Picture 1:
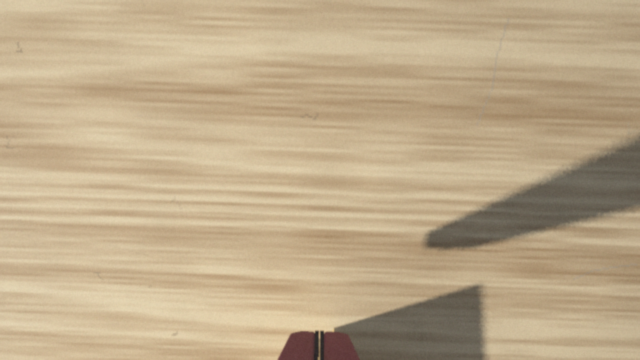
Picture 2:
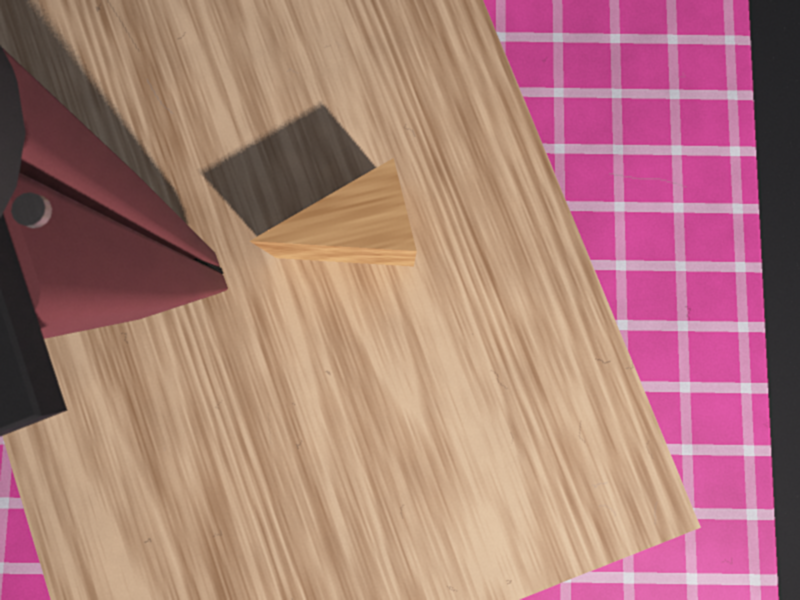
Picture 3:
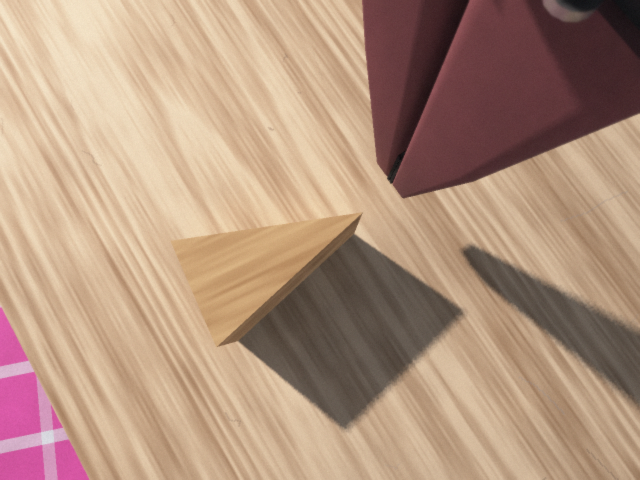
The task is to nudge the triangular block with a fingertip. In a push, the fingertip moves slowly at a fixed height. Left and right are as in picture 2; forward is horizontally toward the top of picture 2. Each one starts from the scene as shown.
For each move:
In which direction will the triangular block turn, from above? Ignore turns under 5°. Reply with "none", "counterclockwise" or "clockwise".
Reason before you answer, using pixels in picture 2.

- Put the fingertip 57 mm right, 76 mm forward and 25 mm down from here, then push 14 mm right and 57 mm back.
Center of mass: (357, 228)
Path: (357, 128) to (386, 241)
Looking along the push, its line passes 11 mm left of the center of mass.
Pushing on the left turns it clockwise.
Answer: clockwise

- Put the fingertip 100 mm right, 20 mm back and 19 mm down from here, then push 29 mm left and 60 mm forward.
Center of mass: (357, 228)
Path: (447, 321) to (384, 195)
Looking along the push, its line passes 18 mm right of the center of mass.
Pushing on the right turns it counterclockwise.
Answer: counterclockwise

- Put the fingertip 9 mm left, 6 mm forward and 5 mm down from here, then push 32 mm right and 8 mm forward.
Center of mass: (357, 228)
Path: (201, 260) to (274, 243)
The line of the push goes through the center of mass.
That leaves almost no lever to turn it.
Answer: none

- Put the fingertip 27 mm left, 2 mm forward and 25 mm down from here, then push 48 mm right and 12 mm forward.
Center of mass: (357, 228)
Path: (181, 276) to (282, 252)
The line of the push goes through the center of mass.
That leaves almost no lever to turn it.
Answer: none

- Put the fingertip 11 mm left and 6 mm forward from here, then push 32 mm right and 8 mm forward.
Center of mass: (357, 228)
Path: (191, 258) to (266, 240)
Looking along the push, its line passes 1 mm left of the center of mass.
That leaves almost no lever to turn it.
Answer: none
